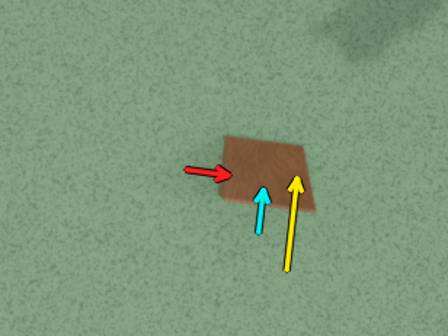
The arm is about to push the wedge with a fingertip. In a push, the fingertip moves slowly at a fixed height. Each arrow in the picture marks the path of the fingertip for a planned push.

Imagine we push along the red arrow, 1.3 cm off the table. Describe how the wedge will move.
It slides along with almost no turn.
